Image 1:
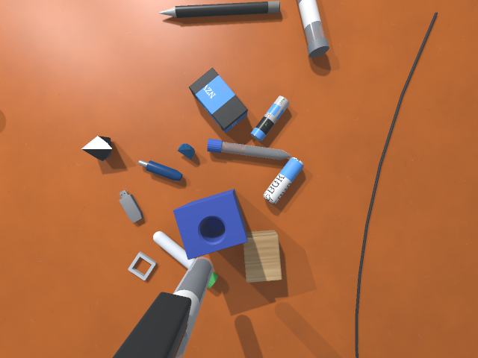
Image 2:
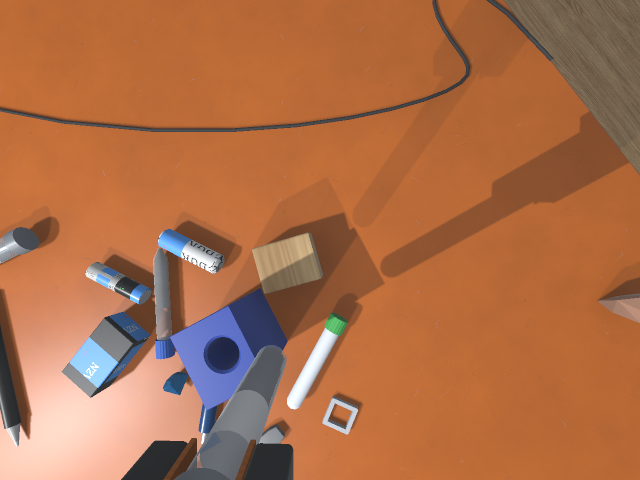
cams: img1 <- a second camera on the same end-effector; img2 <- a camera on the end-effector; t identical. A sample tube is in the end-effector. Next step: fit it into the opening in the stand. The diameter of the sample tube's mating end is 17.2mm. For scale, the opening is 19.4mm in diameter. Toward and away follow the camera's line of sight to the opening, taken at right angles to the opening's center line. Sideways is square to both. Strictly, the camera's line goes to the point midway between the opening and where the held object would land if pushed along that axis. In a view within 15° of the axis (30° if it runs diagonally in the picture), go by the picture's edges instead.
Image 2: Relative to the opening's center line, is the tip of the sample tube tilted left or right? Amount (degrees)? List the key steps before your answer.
Tip at [271, 359]
50 mm back along its center line: [249, 407]
If it were straight, that would be at [245, 403]
The difference has a component of 3.7 px right
At about 2.36 px/mm, that's 3.7 / 2.36 = 1.6 mm
Its tail end leans asin(1.6 / 50) = 2° that way, so its tip points left
=> Left, 2 deg
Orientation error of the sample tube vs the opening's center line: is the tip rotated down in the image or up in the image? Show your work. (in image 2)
Tip at [271, 359]
50 mm back along its center line: [249, 407]
If it were straight, that would be at [245, 403]
The difference has a component of 4.0 px down in the image
At about 2.42 px/mm, that's 4.0 / 2.42 = 1.7 mm
Its tail end leans asin(1.7 / 50) = 2° that way, so its tip points up in the image
=> Up
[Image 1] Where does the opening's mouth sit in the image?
[212, 230]
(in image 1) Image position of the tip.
[202, 267]
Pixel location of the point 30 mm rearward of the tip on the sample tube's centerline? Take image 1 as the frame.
[193, 285]
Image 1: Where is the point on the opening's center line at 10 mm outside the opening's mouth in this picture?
[210, 233]
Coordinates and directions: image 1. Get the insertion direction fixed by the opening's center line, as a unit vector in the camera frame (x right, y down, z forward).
[0.00, 0.00, 1.00]
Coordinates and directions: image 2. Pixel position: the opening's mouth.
[222, 354]
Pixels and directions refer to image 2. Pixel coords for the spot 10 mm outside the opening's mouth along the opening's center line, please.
[215, 360]
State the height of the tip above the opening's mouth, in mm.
0.5 mm
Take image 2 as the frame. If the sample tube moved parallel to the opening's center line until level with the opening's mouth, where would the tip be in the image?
[272, 358]
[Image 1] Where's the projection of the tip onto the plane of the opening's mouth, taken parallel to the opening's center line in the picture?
[202, 267]
